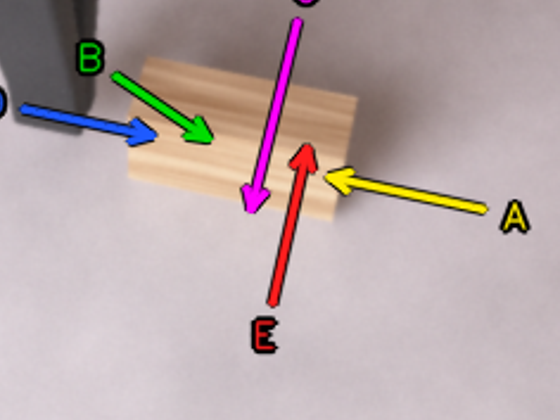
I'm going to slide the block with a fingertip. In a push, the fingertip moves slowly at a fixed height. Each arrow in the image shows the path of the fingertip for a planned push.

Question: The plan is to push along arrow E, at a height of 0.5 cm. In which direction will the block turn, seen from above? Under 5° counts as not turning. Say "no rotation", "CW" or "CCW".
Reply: CCW
